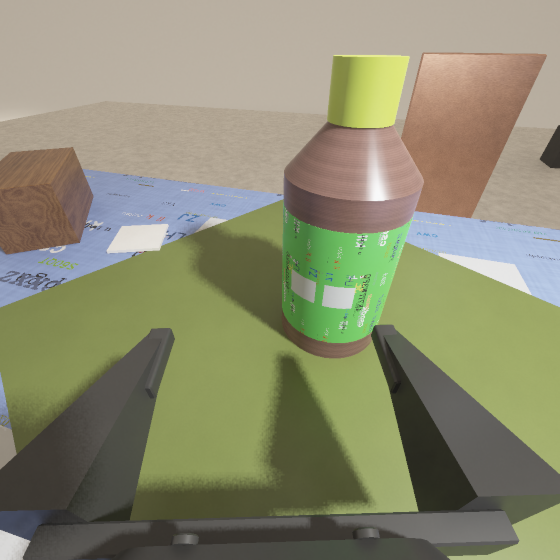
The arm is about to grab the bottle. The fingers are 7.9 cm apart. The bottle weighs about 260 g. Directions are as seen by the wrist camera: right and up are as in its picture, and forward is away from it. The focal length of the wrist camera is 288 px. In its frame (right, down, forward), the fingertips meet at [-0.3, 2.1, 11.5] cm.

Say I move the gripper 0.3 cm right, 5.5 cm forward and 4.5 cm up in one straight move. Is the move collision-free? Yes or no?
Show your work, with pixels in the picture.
Path of the gripper's tip: [273, 331] to [281, 238]
Height above the table: 5.9 cm to 5.9 cm
After 3.0 cm, a finger hits the bottle at [361, 279].
Answer: No
